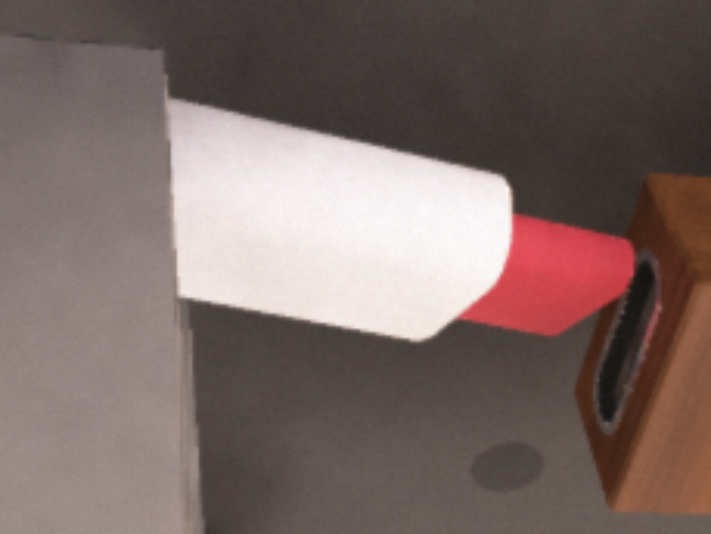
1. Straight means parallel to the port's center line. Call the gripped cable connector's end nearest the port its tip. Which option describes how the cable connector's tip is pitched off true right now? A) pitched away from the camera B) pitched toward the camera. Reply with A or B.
A

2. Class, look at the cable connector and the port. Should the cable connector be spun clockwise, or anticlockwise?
anticlockwise

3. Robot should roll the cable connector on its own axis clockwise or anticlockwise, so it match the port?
anticlockwise

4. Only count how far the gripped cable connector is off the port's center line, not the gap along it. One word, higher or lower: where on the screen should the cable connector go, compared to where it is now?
lower

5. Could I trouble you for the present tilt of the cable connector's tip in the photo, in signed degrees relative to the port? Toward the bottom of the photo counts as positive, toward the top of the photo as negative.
+7°

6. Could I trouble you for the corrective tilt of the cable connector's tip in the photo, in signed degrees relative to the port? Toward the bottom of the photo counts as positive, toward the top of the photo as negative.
-7°

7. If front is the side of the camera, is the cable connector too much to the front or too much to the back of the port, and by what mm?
Too much to the back, 2.6 mm.
